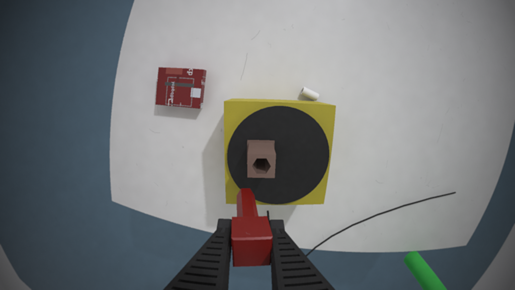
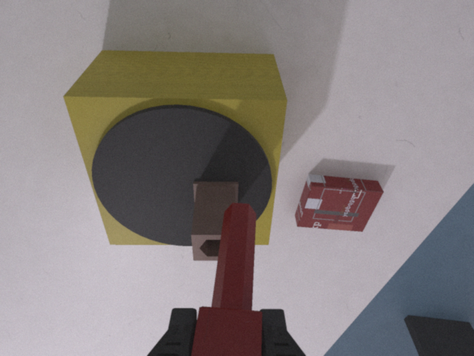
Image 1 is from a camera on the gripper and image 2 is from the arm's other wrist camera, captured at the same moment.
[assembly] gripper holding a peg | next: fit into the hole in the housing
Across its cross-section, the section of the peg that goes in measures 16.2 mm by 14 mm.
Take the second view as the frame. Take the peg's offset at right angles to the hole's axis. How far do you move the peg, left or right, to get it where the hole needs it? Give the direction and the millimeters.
13.8 mm left
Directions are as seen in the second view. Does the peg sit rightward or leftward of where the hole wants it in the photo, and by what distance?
Rightward, 13.8 mm
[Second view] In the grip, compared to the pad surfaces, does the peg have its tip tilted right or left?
right
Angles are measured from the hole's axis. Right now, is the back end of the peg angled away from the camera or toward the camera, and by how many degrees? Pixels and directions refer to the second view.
Away from the camera, 3.5 degrees
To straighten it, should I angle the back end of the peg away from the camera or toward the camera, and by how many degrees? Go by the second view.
Toward the camera, 3.5 degrees
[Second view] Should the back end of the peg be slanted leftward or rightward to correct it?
It should be slanted rightward.
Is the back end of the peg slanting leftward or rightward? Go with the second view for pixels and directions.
It slants leftward.
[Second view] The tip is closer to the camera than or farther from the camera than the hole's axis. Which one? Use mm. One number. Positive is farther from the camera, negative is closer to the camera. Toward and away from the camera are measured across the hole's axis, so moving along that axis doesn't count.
-28.5
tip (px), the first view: (245, 195)
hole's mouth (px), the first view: (261, 166)
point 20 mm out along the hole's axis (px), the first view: (262, 175)
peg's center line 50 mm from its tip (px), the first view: (248, 225)
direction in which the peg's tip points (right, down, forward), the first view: [-0.10, -0.20, 0.98]
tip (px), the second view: (240, 212)
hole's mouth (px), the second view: (214, 248)
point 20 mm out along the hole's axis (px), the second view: (212, 278)
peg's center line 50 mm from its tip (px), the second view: (231, 306)
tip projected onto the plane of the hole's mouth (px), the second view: (240, 211)
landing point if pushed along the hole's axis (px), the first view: (245, 194)
